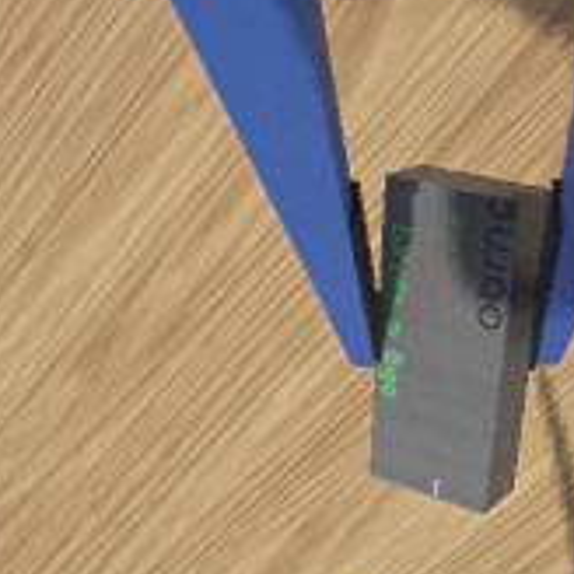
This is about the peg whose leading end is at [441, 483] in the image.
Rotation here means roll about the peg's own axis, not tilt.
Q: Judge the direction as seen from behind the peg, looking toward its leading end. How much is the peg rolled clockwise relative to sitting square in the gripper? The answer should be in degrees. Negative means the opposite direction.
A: 29
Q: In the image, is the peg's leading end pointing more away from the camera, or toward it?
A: away
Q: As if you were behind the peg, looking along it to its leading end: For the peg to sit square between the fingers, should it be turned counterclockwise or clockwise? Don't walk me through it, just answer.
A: counterclockwise
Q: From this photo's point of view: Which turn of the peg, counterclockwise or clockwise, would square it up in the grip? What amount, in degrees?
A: 29 degrees counterclockwise
